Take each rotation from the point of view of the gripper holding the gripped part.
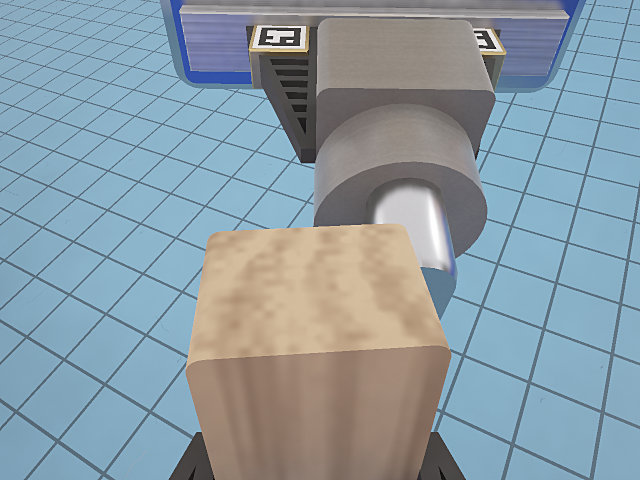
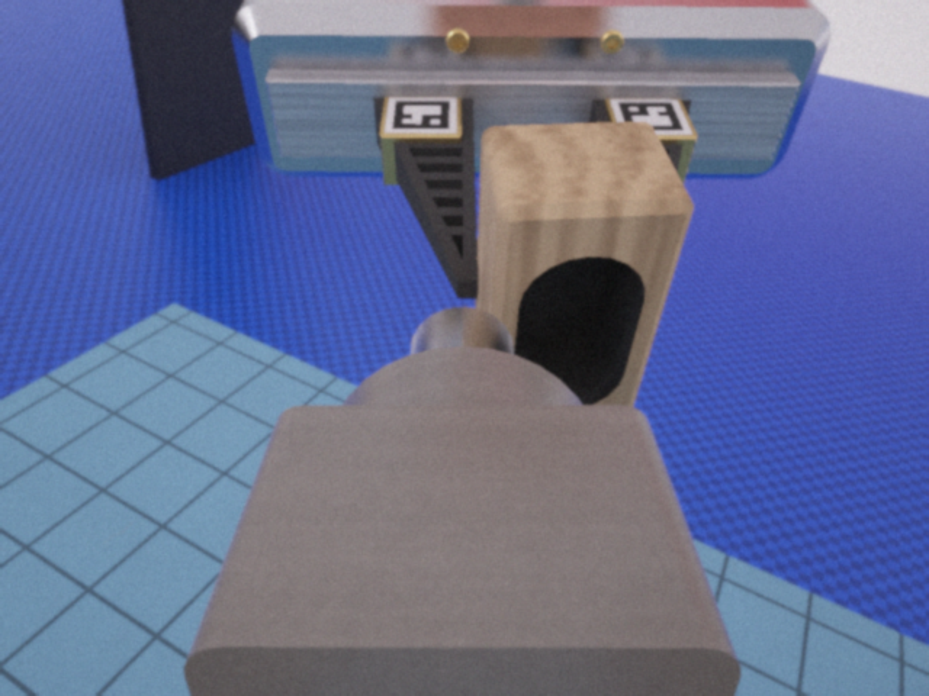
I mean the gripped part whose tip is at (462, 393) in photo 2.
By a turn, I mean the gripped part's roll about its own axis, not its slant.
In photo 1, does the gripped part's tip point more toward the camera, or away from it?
Toward
